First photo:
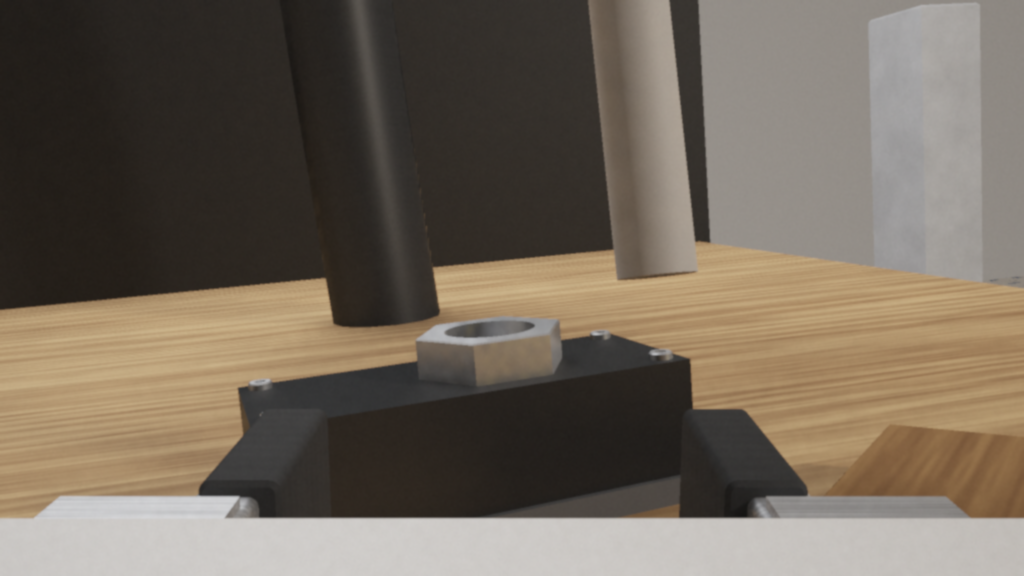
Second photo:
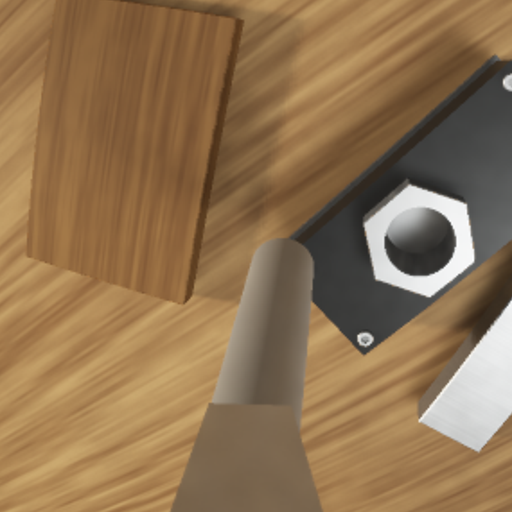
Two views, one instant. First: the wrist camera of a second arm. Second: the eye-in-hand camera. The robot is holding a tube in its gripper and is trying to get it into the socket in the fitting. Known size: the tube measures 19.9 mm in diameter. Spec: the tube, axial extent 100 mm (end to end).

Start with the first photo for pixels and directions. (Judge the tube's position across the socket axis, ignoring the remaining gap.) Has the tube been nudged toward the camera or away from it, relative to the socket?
Toward it
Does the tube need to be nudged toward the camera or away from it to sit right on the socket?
Away from it
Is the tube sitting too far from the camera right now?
No
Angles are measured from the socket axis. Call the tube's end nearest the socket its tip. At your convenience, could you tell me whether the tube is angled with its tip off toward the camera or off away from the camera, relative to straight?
Toward
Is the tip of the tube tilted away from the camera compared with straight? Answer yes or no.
no
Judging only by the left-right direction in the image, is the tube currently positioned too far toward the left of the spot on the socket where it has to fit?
No
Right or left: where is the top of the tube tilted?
left
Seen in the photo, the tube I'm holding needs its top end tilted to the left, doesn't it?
No
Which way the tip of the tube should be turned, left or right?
It should be turned to the left.
